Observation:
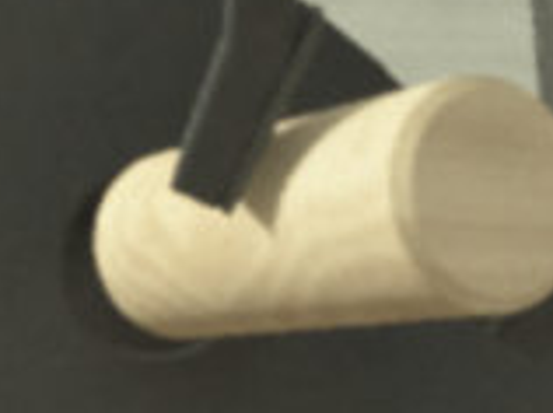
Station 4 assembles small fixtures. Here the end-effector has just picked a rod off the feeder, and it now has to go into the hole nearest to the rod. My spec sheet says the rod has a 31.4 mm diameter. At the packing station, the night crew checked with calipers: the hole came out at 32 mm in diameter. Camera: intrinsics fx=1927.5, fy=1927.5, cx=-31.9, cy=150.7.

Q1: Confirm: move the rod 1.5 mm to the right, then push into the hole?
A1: No. That move goes the wrong way. Tilt the rod's back end 20° to the left and 6° toward the top of the picture, pivoting on its leading end. Move the rod 1.5 mm to the left. Then push it straight in.
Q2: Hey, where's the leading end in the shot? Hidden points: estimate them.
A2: [173, 246]
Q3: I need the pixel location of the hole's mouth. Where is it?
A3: [152, 263]
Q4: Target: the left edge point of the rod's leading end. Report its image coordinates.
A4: [101, 243]
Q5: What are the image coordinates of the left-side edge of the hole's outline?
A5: [62, 262]
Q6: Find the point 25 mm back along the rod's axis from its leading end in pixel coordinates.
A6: [249, 233]
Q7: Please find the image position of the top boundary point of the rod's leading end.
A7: [175, 167]
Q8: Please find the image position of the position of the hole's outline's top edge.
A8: [150, 176]
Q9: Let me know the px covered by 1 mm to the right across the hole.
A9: 5.6
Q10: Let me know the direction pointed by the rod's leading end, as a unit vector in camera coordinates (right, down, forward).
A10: [-0.39, 0.13, 0.91]
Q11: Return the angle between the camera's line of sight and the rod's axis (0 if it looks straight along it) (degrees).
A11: 29
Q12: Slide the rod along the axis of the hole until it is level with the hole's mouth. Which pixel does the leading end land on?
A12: [160, 263]
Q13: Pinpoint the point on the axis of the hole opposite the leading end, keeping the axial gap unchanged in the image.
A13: [164, 246]
